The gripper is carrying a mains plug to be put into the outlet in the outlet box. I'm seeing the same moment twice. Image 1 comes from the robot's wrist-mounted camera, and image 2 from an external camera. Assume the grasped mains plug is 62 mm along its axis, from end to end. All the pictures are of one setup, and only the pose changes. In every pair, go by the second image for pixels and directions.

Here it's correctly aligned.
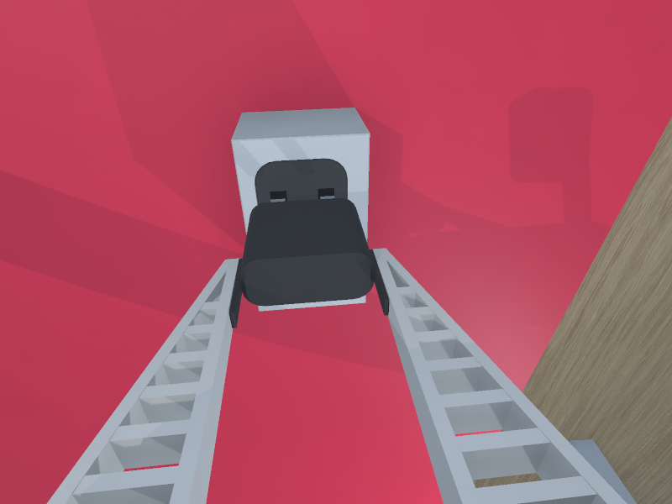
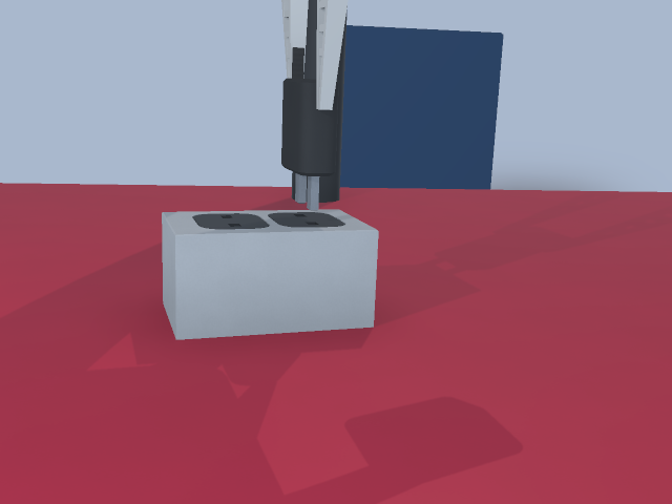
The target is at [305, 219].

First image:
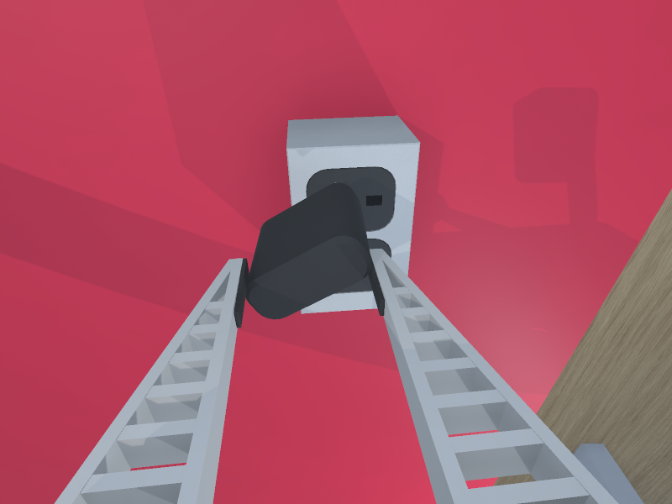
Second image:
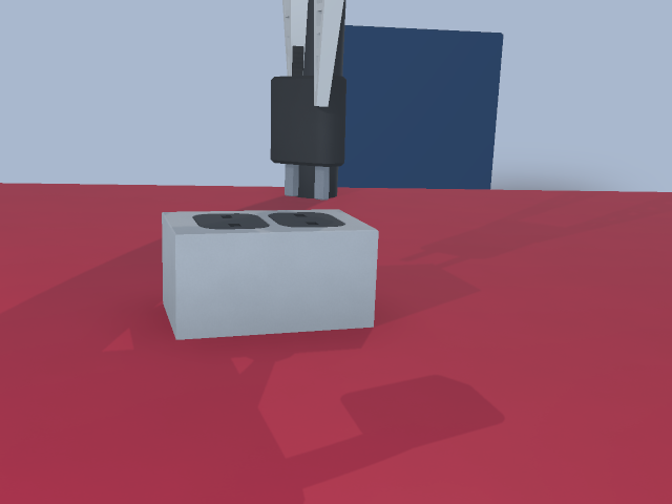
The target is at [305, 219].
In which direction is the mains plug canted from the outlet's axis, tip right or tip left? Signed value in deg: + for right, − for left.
+1

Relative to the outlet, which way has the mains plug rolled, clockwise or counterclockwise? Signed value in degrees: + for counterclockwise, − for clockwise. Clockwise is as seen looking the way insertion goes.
+30
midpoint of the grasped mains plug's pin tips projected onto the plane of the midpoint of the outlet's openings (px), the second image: [305, 212]
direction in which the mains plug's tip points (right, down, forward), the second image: [-0.02, 0.98, 0.18]
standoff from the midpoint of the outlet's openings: 7.9 mm

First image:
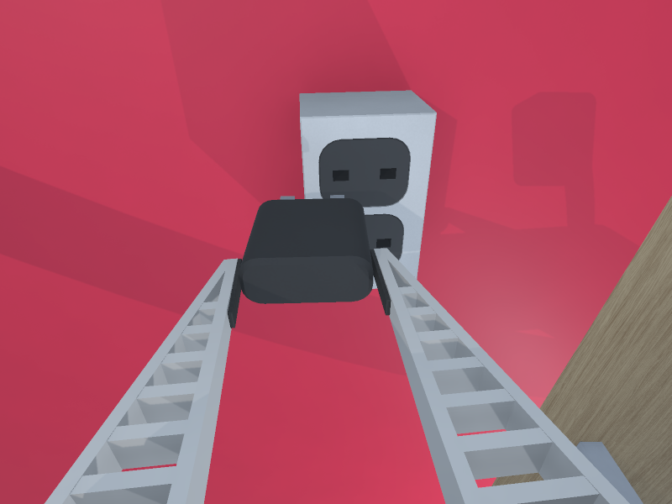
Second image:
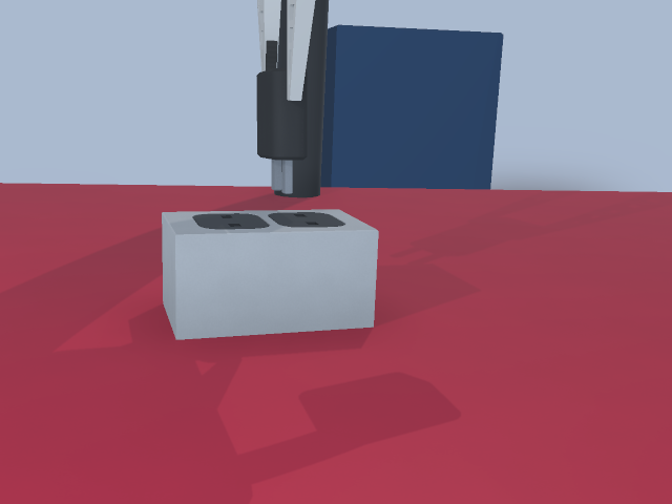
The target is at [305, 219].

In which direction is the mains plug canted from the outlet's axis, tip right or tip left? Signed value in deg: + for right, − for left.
+2

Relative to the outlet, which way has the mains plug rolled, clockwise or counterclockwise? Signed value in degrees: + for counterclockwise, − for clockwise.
0
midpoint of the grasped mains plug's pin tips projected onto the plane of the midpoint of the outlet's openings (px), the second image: [281, 211]
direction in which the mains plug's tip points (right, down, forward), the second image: [0.00, 0.98, 0.17]
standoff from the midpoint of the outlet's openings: 10.3 mm

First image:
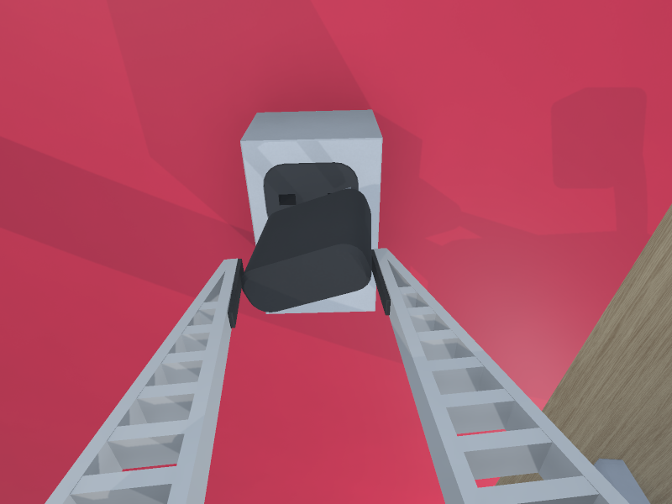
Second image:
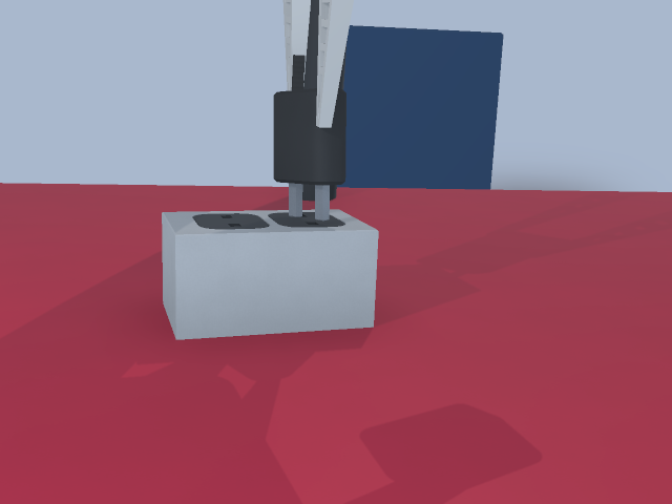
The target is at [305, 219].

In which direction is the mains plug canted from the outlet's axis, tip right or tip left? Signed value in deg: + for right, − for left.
+2

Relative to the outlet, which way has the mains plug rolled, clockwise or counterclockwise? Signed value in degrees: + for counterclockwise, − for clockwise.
+20
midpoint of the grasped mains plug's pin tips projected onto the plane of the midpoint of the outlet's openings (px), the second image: [308, 221]
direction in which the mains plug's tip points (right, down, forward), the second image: [-0.01, 0.99, 0.15]
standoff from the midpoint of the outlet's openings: 1.3 mm
